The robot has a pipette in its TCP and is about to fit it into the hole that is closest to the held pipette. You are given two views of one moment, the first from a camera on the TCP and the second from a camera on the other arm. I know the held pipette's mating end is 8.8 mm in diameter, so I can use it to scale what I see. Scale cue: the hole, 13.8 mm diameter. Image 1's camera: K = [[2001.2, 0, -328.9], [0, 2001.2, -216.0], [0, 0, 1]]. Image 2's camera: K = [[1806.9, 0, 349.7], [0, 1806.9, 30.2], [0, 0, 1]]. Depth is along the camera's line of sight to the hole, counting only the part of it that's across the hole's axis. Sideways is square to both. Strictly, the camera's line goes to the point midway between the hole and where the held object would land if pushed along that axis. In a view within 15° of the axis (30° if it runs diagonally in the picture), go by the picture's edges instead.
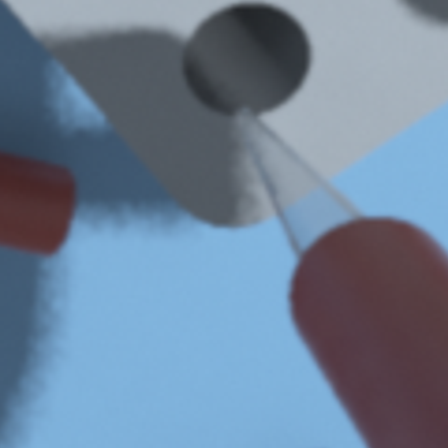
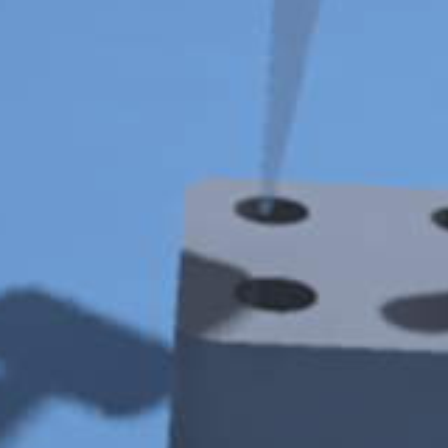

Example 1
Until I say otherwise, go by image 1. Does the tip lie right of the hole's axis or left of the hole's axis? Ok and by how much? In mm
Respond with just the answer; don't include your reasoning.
Left, 3.1 mm
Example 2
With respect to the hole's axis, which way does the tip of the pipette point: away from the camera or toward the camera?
Away
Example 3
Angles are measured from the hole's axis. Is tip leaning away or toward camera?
away
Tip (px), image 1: [243, 116]
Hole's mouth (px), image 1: [247, 60]
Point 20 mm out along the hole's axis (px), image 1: [297, 150]
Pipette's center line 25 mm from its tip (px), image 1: [309, 207]
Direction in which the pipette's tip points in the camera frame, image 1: [0.05, -0.16, 0.99]
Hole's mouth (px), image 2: [275, 294]
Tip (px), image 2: [264, 213]
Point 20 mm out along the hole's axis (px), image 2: [284, 178]
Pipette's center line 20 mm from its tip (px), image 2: [283, 92]
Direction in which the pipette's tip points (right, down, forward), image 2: [-0.16, 0.98, 0.14]
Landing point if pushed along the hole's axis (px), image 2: [258, 287]
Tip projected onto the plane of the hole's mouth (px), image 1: [214, 59]
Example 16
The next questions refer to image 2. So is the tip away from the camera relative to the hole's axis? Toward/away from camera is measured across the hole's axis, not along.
Yes
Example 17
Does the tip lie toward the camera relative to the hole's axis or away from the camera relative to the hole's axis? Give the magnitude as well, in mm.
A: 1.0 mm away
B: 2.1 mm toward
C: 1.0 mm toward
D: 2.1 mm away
D
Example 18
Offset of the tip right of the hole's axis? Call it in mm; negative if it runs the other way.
-2.8
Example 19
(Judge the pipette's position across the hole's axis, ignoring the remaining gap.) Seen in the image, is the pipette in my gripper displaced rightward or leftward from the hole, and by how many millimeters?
Leftward, 2.8 mm
